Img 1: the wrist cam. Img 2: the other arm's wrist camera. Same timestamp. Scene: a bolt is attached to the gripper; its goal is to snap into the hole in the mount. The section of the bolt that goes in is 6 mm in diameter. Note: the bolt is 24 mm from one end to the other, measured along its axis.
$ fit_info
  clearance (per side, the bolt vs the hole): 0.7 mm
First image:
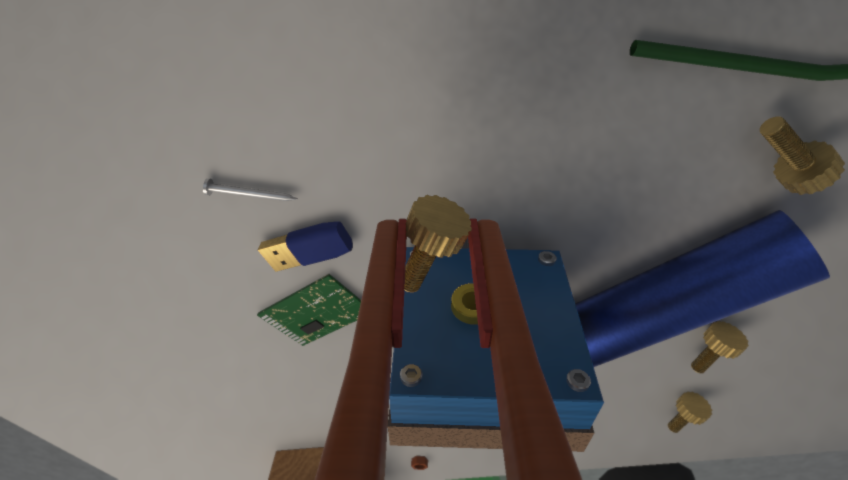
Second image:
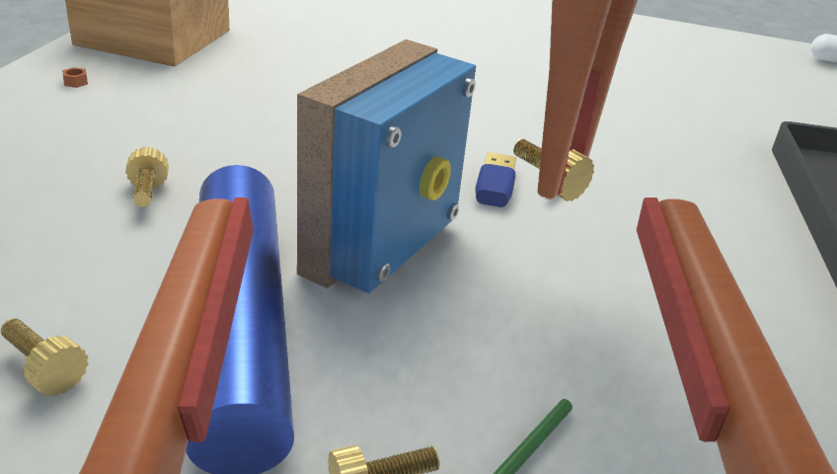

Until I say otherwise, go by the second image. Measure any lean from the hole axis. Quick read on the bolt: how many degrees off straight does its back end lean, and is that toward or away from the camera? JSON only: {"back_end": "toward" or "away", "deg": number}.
{"back_end": "toward", "deg": 17}
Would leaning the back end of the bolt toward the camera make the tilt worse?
Yes
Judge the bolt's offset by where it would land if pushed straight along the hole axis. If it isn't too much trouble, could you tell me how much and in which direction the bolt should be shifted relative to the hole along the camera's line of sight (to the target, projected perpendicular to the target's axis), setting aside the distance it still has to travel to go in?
10.9 mm toward the camera
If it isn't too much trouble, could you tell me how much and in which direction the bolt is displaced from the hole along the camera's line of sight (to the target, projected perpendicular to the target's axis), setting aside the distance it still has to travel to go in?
10.9 mm away from the camera
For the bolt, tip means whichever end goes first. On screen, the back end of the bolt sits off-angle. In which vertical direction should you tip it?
Up
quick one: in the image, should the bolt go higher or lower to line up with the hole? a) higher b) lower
b
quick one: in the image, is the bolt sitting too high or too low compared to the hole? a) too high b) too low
a
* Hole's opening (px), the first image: (474, 299)
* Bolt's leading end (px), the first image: (409, 283)
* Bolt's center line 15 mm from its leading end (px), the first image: (428, 244)
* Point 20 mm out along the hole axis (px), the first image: (479, 250)
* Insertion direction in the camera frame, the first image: [0.00, 0.75, 0.66]
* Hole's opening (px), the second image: (440, 180)
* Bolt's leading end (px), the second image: (519, 147)
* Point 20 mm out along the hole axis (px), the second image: (497, 201)
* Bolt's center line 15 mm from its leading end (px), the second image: (554, 166)
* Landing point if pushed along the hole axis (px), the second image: (472, 130)
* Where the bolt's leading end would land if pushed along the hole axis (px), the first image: (410, 324)
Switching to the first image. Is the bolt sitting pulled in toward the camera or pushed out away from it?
Pulled in toward the camera, 10.7 mm.
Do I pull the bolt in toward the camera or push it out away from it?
Push it out away from the camera, 10.7 mm.
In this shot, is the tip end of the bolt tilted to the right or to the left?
It's tilted to the left.
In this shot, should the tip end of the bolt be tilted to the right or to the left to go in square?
It should be tilted to the right.
